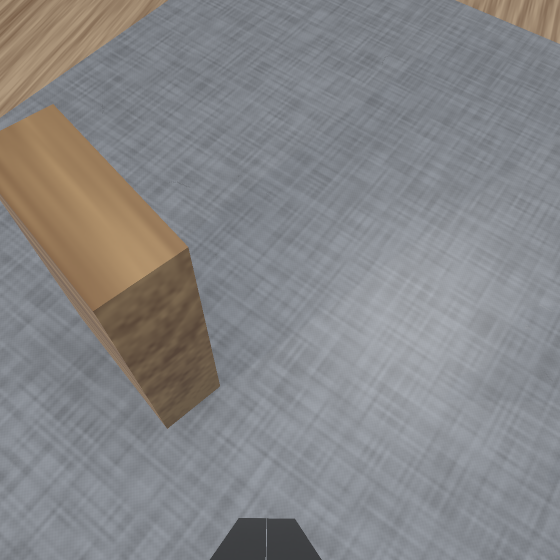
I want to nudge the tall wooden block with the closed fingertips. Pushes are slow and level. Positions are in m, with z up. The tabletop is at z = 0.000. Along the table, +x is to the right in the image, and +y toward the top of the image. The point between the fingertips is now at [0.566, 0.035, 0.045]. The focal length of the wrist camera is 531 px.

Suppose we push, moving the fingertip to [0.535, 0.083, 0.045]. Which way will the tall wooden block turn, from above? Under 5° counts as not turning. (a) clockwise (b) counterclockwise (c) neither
c

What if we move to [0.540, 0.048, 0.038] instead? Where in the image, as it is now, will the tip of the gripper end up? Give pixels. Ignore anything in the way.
[175, 474]

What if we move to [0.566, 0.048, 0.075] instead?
[267, 444]
